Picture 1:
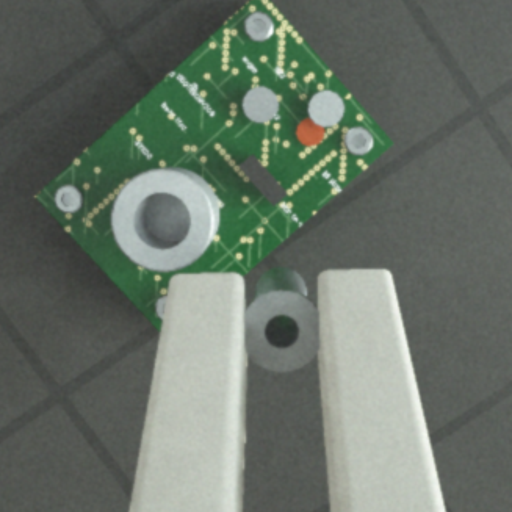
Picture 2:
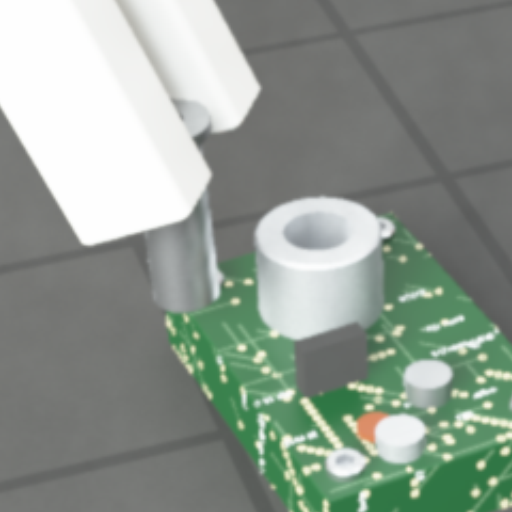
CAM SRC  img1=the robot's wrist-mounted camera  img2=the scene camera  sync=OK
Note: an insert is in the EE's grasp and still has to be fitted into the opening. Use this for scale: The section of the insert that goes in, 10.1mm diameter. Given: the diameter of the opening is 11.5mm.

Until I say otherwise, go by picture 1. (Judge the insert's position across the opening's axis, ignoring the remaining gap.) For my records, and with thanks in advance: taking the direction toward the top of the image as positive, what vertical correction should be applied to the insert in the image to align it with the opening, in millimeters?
+14.1 mm
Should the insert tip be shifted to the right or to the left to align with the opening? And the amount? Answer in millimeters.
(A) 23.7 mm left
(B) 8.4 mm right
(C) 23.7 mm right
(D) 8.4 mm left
A
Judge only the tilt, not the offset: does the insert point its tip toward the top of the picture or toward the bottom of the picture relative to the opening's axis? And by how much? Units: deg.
up, 2°
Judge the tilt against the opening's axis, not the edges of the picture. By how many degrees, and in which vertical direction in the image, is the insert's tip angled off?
2° up
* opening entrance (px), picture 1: [162, 221]
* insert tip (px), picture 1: [280, 292]
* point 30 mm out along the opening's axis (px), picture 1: [135, 237]
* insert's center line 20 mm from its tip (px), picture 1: [281, 315]
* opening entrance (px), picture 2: [318, 230]
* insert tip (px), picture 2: [186, 293]
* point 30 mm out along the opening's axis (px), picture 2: [310, 71]
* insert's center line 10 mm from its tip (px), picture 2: [179, 240]
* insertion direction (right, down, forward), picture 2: [-0.01, 0.84, 0.54]
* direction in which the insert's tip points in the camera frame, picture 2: [0.02, 0.84, 0.54]
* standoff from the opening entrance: 1.6 mm
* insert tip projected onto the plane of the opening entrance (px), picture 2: [187, 302]
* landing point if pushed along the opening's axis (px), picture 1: [280, 290]
